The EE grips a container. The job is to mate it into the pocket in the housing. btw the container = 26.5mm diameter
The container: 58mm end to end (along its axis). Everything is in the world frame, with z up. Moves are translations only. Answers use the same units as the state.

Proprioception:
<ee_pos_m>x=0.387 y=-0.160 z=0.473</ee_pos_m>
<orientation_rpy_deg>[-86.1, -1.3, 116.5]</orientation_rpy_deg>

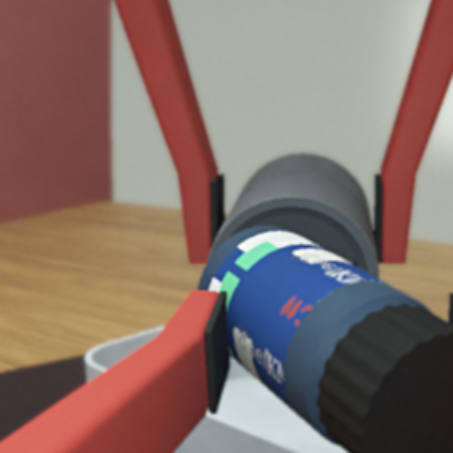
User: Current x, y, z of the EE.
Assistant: x=0.387 y=-0.160 z=0.473
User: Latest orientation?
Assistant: [-86.1, -1.3, 116.5]
